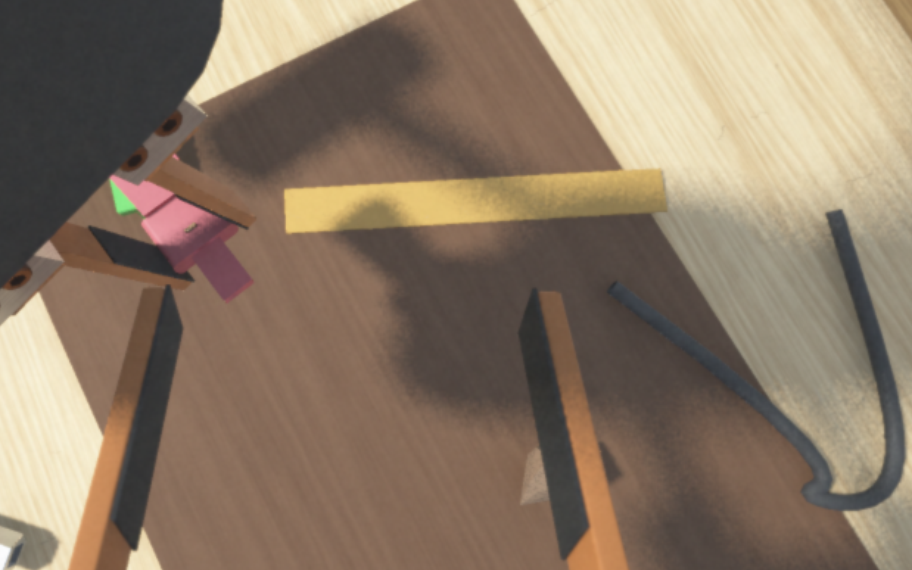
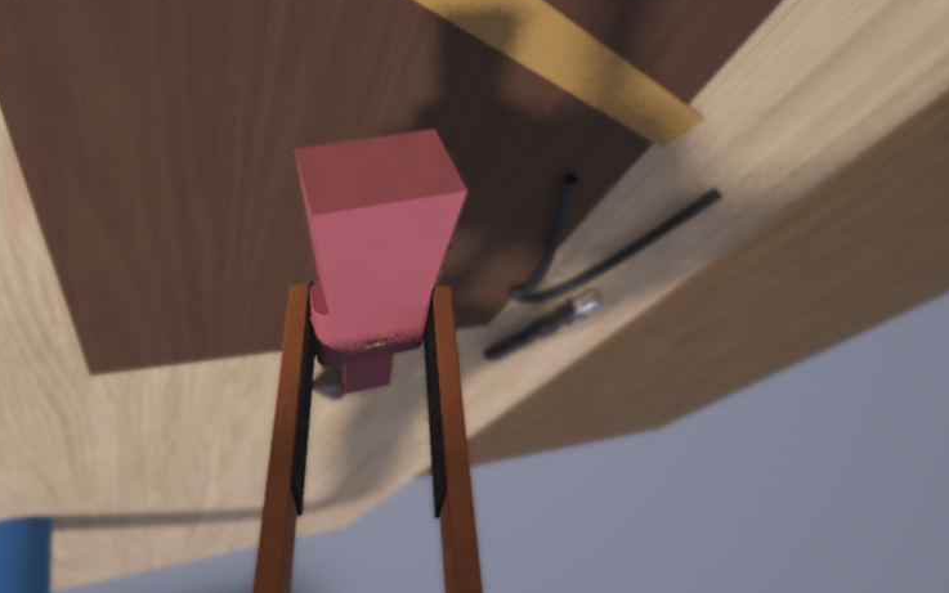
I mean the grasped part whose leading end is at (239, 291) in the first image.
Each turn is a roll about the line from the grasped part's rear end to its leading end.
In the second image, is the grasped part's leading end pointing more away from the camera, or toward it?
away

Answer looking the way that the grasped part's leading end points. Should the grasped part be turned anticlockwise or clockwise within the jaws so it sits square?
clockwise

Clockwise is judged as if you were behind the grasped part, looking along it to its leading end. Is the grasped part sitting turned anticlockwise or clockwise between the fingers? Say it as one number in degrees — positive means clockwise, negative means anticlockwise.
-15
